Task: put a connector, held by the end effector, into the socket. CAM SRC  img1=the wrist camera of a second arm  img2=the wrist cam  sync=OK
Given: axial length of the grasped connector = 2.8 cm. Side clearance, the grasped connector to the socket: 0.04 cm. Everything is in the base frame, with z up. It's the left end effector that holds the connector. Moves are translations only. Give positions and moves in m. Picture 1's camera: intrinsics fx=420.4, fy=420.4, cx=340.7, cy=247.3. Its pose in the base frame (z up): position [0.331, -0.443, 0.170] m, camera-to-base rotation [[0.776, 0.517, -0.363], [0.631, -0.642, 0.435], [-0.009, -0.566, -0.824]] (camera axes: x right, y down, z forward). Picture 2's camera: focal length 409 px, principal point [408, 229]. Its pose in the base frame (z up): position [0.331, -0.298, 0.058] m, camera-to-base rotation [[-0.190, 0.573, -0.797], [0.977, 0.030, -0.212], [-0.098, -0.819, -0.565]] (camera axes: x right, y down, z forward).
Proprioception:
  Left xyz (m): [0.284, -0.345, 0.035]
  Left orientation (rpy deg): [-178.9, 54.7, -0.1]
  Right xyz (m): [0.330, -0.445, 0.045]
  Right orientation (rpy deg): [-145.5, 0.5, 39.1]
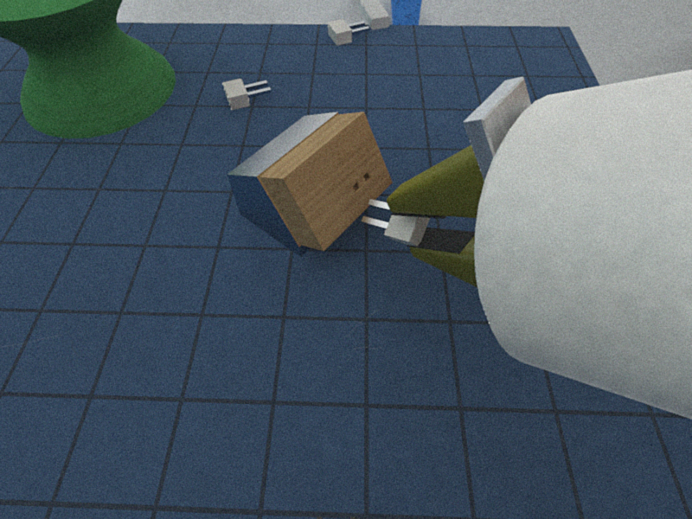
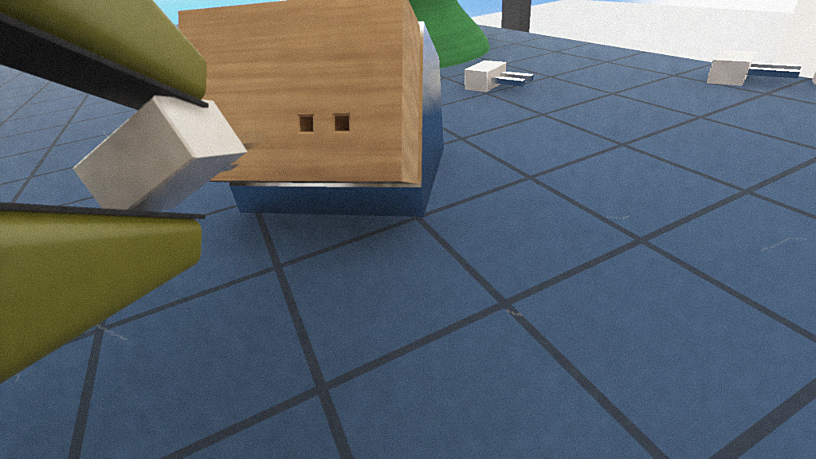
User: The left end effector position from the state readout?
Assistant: [0.284, -0.345, 0.035]

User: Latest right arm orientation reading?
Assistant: [-145.5, 0.5, 39.1]

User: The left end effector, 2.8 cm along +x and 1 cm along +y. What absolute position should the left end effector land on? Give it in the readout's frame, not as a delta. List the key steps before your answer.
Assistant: Now at [0.284, -0.345, 0.035]
Move by [0.028, 0.010, 0.000]
x: 0.284 + 0.028 = 0.312
y: -0.345 + 0.010 = -0.335
z: 0.035 + 0.000 = 0.035
Answer: [0.312, -0.335, 0.035]

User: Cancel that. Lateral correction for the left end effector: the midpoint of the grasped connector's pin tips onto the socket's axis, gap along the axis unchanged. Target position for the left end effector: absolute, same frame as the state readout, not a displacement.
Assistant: [0.281, -0.333, 0.041]
